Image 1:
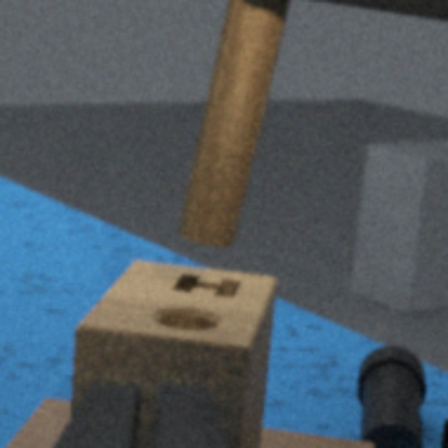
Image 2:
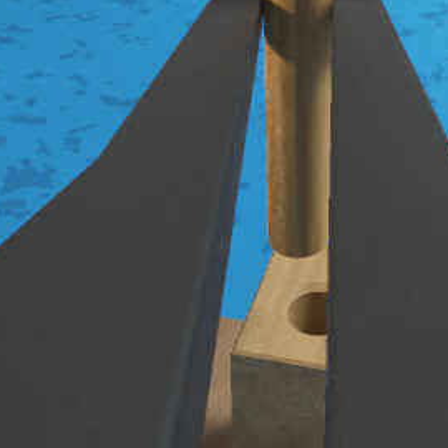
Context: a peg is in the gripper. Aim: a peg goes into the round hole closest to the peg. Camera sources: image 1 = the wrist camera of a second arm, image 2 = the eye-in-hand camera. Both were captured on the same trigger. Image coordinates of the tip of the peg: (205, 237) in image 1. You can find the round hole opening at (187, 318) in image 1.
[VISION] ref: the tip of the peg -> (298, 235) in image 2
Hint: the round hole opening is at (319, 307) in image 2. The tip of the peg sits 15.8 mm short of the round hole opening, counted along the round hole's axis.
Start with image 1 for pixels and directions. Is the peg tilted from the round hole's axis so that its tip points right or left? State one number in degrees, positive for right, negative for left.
-8
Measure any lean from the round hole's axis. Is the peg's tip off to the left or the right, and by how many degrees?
The left, 8°
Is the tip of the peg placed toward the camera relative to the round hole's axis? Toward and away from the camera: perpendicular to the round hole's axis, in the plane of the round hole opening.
Yes
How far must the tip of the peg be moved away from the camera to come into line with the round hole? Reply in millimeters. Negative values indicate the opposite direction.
3.6
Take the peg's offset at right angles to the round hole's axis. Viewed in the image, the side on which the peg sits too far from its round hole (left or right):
Right
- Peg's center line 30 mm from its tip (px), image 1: (245, 63)
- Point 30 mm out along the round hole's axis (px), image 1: (200, 150)
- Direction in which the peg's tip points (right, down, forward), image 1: [-0.21, 0.94, 0.27]
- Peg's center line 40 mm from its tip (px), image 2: (298, 27)
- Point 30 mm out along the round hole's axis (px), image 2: (323, 153)
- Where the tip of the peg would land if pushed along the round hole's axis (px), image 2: (296, 315)
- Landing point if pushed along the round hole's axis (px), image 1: (198, 325)
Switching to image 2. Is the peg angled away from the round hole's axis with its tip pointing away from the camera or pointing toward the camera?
Away
